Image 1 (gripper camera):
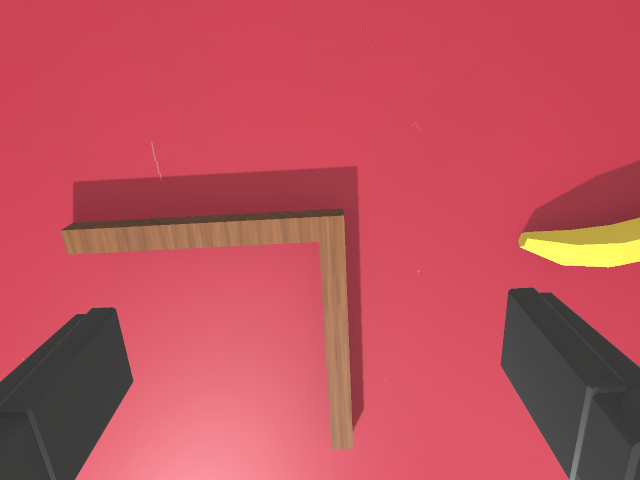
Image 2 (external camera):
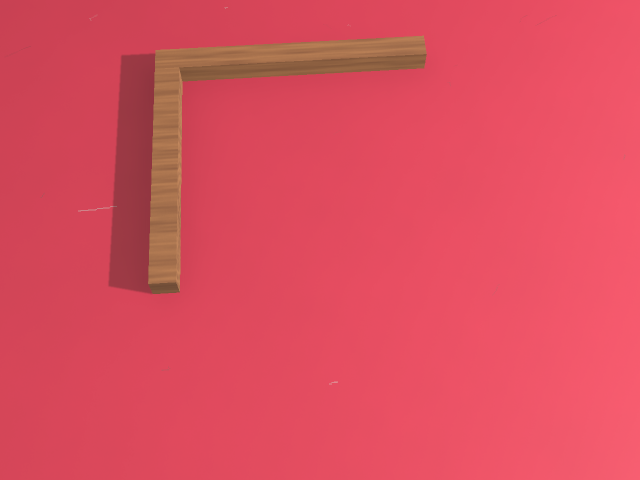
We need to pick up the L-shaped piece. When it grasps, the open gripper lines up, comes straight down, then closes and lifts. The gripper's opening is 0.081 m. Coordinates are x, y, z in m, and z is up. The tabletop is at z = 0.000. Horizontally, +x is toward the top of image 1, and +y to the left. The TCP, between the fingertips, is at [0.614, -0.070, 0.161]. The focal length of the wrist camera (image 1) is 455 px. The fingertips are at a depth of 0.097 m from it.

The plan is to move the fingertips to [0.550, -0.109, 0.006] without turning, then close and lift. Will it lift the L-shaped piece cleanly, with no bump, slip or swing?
Yes.

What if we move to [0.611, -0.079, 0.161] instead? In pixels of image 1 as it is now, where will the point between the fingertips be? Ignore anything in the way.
[355, 348]
